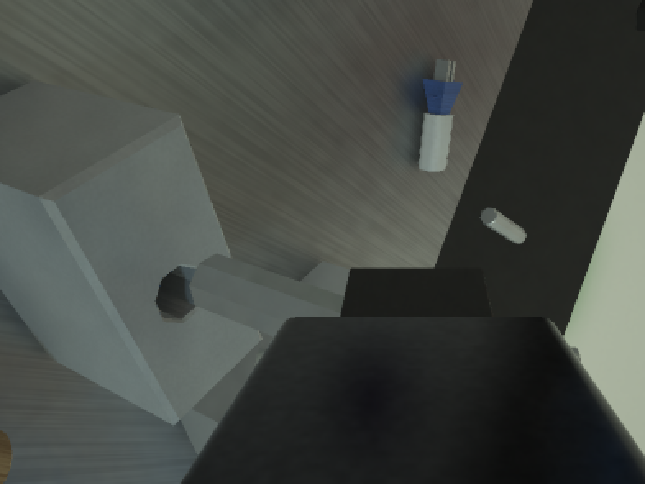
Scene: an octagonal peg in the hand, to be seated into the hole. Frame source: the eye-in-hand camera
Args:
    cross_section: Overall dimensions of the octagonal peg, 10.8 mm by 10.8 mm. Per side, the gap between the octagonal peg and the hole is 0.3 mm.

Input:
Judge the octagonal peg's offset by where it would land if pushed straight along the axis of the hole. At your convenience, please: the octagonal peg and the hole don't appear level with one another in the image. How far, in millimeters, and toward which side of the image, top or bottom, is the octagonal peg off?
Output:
Toward the top, 5 mm
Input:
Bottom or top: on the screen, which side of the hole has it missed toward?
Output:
top
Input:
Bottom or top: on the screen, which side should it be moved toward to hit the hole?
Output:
bottom
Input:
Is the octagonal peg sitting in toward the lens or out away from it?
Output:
in
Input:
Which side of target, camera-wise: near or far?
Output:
Near.
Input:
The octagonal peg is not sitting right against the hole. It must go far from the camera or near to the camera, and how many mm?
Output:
Far from the camera, by 6 mm.
